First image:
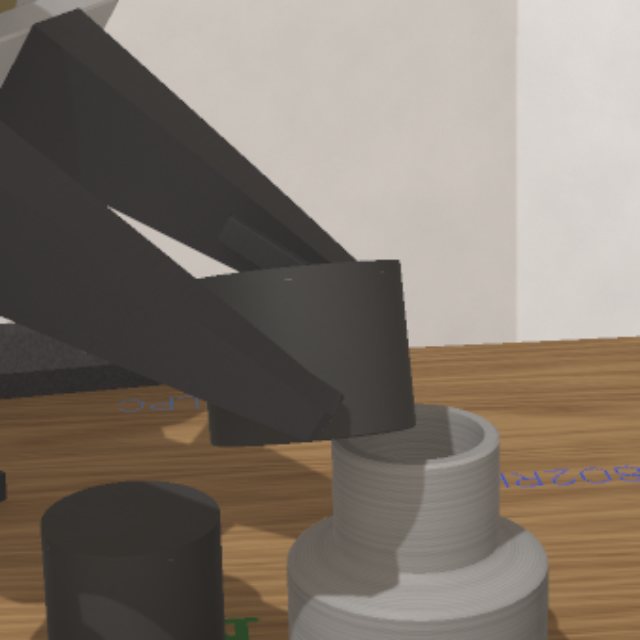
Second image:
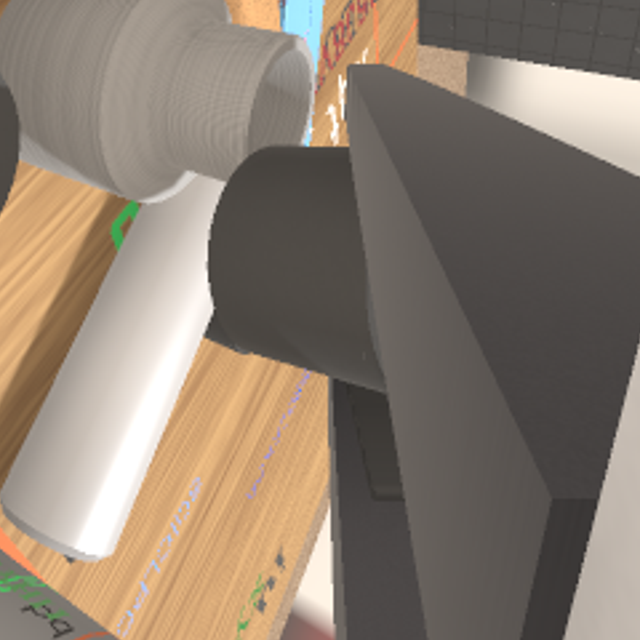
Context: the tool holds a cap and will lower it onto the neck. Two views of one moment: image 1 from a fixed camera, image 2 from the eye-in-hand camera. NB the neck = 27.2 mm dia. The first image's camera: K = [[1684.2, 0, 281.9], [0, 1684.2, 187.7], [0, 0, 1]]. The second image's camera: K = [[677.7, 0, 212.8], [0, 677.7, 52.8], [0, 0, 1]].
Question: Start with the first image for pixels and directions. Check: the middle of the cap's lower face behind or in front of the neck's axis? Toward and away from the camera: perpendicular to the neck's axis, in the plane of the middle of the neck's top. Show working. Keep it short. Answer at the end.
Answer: The first image: leading end at (313, 435), neck at (415, 433)
The second image: leading end at (275, 247), neck at (284, 114)
Let g be the gap along the axis, d the offset away from the first image's camera, and s the offset to the right in the first image
s ≈ -16.0 mm
In the first image it looks -0.4 mm out along the axis: 0.93 g + 0.37 d + 0.01 s = -0.4
In the second image it looks 20.6 mm across the axis (down is positive): -0.78 d - 0.63 s = 20.6
Solving: g = 5.1 mm, d = -13.5 mm
So: in front

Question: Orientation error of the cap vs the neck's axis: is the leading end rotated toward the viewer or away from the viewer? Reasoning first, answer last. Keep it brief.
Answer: If it were straight, the cap would be seen about 68° from end-on
It's seen about 87° from end-on
Its rear end leans 87 - 68 = 19° away from the viewer, so its leading end points toward the viewer
So: toward
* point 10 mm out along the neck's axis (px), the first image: (414, 374)
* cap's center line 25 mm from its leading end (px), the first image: (298, 273)
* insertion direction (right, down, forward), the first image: [0.03, 0.97, 0.23]
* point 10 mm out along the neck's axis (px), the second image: (340, 127)
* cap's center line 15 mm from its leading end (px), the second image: (359, 259)
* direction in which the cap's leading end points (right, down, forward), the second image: [-0.73, 0.07, 0.68]
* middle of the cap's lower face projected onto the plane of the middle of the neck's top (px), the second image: (246, 236)
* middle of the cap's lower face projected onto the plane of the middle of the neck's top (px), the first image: (314, 467)

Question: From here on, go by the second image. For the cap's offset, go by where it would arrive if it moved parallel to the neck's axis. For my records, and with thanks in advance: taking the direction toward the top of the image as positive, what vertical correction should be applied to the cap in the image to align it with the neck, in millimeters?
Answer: +20.9 mm
